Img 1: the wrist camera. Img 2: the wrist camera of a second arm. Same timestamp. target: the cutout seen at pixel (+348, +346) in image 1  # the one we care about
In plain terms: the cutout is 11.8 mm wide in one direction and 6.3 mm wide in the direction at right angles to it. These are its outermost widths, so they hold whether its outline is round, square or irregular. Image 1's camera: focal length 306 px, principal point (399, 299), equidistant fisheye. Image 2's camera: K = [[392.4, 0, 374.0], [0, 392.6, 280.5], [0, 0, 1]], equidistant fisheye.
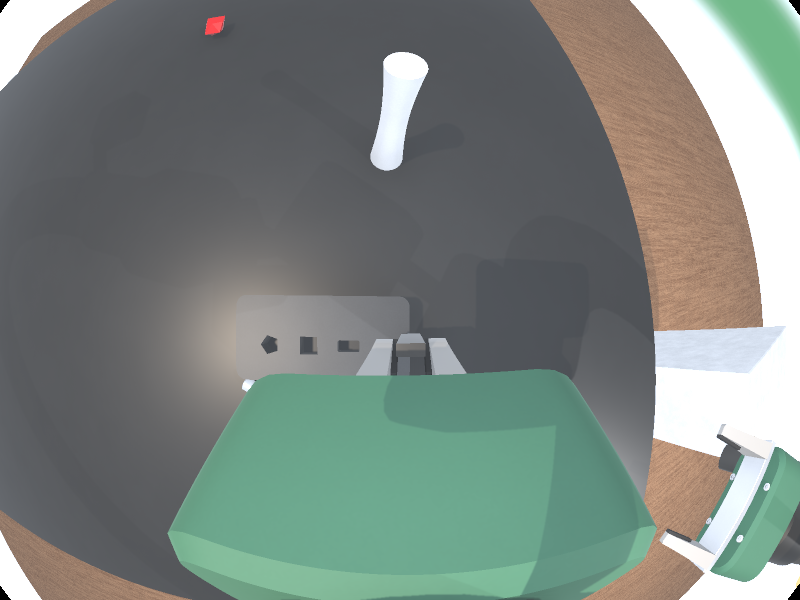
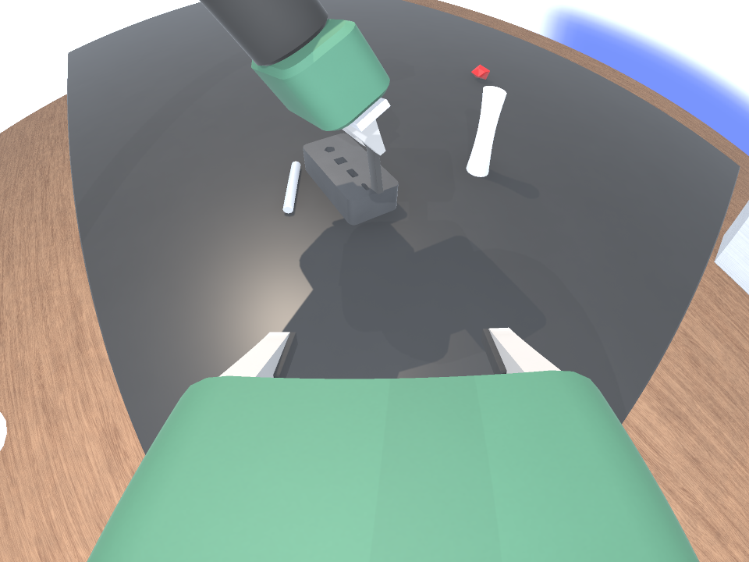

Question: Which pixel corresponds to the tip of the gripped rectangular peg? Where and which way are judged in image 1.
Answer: (410, 338)

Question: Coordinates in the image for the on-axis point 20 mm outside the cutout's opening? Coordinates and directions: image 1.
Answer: (347, 348)

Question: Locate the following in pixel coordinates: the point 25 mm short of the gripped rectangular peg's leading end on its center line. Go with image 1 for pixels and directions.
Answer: (410, 342)

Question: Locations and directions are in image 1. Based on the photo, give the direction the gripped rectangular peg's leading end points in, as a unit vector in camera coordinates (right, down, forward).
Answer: [0.04, 0.05, 1.00]

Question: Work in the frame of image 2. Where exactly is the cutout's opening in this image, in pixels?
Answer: (352, 173)

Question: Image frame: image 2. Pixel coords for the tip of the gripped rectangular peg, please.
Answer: (377, 190)

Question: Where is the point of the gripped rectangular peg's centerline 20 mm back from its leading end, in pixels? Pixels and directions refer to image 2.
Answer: (374, 168)

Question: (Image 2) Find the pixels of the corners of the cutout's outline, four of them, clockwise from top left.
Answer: (345, 170), (352, 168), (359, 175), (352, 177)

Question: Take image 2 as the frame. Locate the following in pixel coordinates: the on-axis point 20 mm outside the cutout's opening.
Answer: (352, 153)

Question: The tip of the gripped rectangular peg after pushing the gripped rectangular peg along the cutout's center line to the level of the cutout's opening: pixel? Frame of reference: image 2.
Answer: (377, 192)

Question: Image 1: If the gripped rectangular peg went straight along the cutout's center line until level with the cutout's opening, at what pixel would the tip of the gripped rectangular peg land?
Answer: (409, 338)

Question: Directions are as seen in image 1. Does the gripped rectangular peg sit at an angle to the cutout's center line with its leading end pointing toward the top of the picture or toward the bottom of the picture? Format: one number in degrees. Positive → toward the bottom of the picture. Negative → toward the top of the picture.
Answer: -2

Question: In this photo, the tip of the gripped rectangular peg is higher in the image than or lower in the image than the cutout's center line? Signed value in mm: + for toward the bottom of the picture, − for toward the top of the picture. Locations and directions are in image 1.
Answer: -4.4

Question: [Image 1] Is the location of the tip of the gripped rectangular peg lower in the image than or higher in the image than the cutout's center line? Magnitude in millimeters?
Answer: higher, 4.4 mm

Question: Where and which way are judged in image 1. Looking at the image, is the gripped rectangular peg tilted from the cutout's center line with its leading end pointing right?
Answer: yes

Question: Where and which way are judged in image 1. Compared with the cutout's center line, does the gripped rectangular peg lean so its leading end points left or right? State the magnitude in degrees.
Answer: right, 10°

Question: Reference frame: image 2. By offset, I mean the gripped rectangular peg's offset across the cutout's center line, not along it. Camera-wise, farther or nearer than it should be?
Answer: Nearer

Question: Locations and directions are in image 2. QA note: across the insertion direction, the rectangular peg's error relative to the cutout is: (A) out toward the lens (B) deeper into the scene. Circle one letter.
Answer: A
